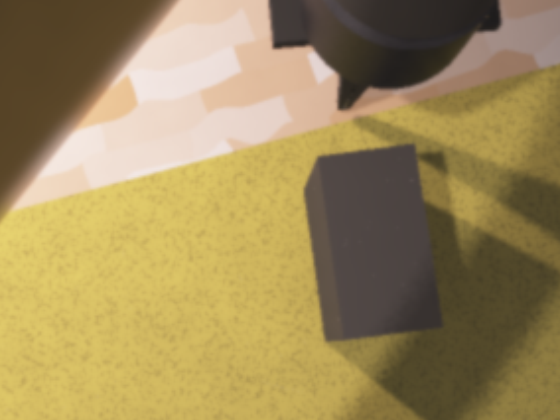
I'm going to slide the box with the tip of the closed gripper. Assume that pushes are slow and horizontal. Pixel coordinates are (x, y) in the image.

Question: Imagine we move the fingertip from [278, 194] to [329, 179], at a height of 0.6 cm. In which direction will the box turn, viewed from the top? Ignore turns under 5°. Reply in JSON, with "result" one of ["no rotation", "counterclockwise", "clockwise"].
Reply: {"result": "clockwise"}
